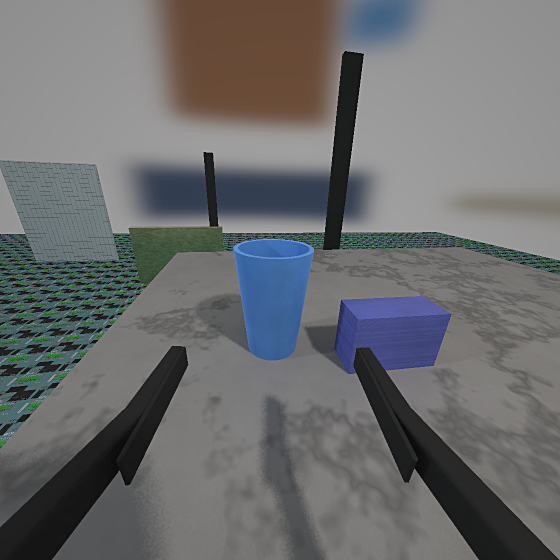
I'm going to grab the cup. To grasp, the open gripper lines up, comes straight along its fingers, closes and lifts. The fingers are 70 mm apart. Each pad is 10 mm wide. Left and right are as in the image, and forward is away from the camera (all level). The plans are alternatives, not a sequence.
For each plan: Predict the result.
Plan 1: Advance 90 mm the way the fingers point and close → It's held firmly, and lifts cleanly.
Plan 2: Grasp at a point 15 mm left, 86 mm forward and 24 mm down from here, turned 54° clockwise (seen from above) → It slips out as the fingers close.
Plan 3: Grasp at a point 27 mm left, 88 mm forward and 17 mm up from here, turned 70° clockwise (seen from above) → It slips out as the fingers close.
